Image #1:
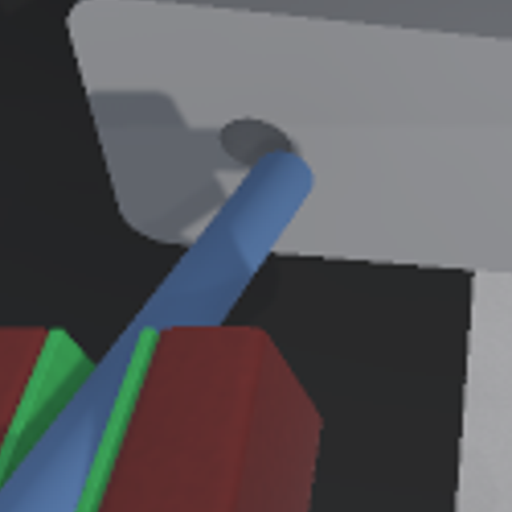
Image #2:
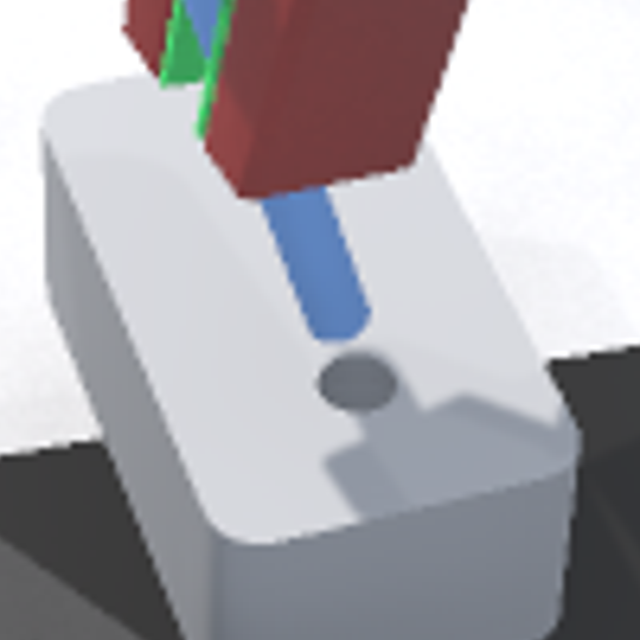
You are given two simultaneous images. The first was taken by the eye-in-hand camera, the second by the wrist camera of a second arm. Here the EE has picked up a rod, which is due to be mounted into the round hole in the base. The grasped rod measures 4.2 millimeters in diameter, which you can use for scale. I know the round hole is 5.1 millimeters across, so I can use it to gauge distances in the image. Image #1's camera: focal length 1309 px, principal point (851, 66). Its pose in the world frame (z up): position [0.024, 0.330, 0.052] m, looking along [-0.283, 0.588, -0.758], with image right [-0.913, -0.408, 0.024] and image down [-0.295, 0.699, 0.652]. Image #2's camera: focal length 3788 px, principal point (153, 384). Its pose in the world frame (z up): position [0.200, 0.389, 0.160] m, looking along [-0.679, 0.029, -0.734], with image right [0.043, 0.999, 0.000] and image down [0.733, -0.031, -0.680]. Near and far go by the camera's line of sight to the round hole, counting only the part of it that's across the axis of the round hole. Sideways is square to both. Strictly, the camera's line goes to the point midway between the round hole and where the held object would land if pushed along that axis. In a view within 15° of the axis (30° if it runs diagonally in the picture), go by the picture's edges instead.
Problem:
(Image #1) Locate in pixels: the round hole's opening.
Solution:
(256, 144)
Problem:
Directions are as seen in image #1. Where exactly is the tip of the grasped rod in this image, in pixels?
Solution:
(283, 176)
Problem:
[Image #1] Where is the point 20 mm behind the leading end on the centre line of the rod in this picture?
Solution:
(159, 347)
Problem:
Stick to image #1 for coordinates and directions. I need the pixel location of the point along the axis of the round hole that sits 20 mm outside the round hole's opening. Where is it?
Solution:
(152, 369)
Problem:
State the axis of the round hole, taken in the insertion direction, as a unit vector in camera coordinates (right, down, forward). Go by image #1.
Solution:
[-0.02, -0.65, 0.76]
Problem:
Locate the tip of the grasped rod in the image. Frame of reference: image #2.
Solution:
(338, 316)
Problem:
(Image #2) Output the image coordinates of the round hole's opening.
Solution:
(357, 383)
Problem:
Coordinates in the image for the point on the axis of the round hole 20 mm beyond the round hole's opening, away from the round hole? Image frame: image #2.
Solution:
(370, 157)
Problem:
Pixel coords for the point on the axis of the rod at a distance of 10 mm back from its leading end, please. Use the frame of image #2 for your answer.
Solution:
(303, 222)
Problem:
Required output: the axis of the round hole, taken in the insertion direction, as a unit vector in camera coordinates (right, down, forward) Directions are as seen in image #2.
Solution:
[0.00, 0.68, 0.73]
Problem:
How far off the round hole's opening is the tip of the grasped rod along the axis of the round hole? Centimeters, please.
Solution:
0.33 cm
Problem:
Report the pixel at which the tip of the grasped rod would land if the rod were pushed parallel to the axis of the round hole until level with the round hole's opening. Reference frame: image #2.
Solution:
(336, 352)
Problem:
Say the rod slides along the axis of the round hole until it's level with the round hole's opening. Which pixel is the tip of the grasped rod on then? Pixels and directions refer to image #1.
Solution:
(297, 144)
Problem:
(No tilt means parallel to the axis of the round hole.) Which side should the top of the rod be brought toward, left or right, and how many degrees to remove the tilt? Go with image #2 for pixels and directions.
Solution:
Right, 14.1°
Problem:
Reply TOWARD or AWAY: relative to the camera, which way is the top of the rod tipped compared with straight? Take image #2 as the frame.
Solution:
TOWARD
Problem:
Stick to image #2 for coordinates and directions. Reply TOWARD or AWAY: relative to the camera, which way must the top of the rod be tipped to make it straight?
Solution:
AWAY
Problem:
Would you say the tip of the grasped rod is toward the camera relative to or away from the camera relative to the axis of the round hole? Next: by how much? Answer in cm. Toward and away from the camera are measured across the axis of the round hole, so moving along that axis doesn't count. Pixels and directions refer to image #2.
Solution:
0.26 cm away
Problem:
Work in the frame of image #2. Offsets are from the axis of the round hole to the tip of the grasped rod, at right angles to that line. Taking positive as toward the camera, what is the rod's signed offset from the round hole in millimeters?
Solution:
-2.6 mm
